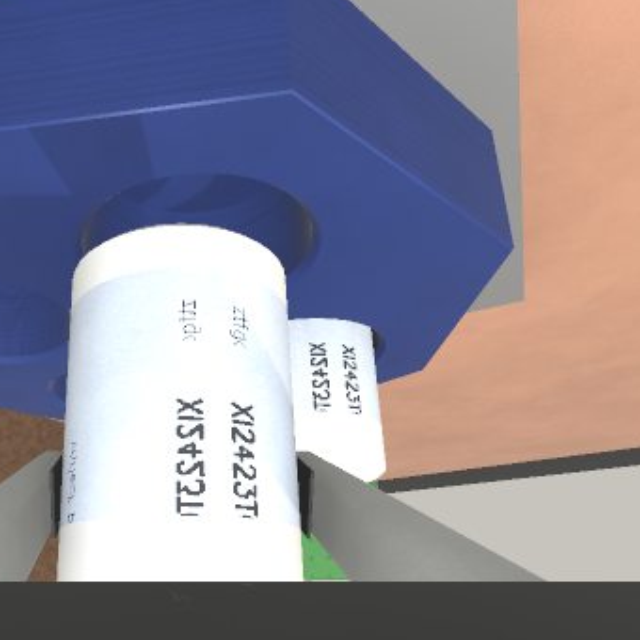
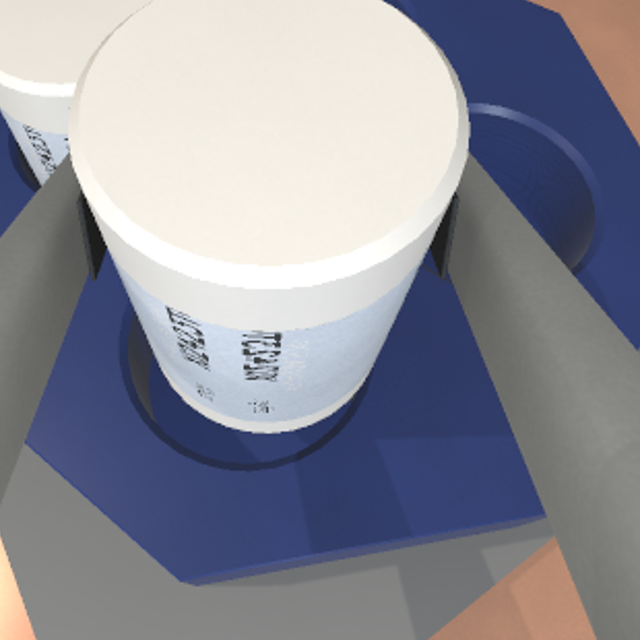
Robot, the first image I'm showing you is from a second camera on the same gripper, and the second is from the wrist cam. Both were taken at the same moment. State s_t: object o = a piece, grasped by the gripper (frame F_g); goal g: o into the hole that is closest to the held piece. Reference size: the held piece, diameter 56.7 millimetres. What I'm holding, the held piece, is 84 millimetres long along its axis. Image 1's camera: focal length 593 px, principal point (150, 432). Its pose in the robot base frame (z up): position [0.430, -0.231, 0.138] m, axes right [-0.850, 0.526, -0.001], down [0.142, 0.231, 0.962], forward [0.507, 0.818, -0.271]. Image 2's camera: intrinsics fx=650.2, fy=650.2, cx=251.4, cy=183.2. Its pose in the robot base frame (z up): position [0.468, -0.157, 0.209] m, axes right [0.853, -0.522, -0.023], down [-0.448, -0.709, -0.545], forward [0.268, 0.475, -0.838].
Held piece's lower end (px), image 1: (178, 283)
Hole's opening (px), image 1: (195, 257)
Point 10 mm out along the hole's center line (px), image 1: (196, 290)
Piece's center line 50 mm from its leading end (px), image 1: (178, 462)
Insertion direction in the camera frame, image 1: [0.00, -0.96, 0.27]
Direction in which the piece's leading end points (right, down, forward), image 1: [0.01, -0.96, 0.28]
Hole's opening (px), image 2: (246, 333)
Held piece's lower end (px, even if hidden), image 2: (265, 315)
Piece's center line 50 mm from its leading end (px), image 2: (266, 215)
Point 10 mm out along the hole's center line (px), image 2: (245, 318)
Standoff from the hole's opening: 6.8 mm
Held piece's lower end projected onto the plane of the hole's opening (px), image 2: (265, 325)
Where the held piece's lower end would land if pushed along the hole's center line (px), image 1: (177, 261)

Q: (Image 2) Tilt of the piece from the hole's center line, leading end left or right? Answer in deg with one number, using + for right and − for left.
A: 0

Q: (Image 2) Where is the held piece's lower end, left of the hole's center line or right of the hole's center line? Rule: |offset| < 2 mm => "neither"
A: Right

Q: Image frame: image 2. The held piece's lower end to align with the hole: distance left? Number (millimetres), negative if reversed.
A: 4.9

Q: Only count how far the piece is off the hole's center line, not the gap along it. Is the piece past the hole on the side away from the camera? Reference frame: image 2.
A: Yes

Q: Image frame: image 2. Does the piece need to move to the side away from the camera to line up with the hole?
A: No

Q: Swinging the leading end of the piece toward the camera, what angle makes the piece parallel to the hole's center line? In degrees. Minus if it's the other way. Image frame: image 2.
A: 0

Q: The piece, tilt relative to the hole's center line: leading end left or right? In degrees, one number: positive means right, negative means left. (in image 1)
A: 0
